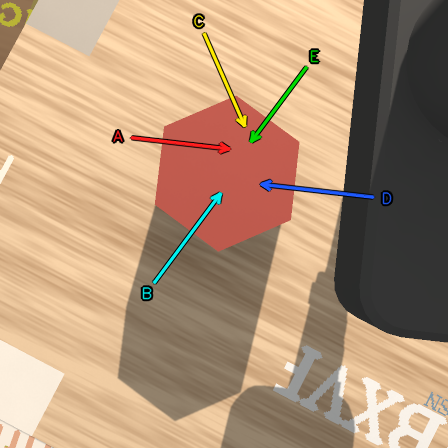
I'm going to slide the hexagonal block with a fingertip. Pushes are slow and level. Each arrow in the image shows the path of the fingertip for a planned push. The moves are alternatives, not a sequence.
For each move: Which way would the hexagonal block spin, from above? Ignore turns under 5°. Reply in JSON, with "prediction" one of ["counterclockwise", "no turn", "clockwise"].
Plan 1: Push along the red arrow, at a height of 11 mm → {"prediction": "clockwise"}
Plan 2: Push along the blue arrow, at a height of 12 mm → {"prediction": "no turn"}
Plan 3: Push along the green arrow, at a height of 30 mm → {"prediction": "no turn"}
